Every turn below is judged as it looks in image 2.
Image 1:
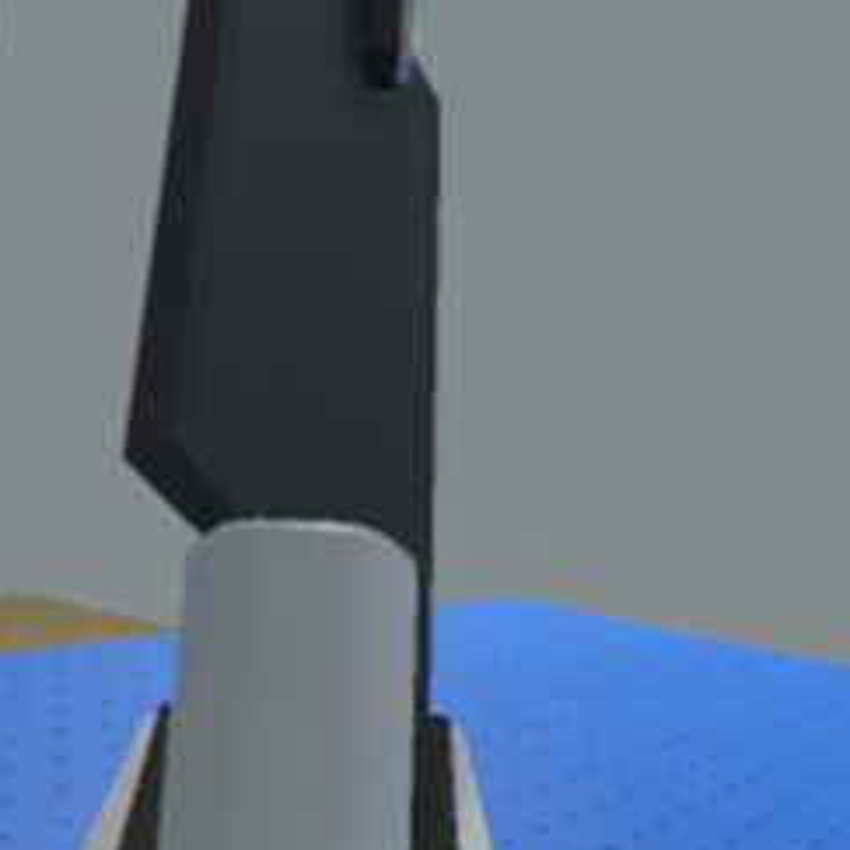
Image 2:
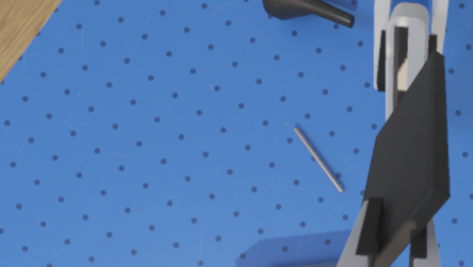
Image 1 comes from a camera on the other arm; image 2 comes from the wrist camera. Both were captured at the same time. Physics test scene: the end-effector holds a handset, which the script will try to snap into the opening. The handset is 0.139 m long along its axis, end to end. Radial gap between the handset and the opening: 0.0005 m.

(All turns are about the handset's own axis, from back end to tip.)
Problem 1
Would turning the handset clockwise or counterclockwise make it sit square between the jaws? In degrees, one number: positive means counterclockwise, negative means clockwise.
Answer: 30

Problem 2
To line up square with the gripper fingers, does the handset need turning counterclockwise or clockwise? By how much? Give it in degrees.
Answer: counterclockwise, 30 deg
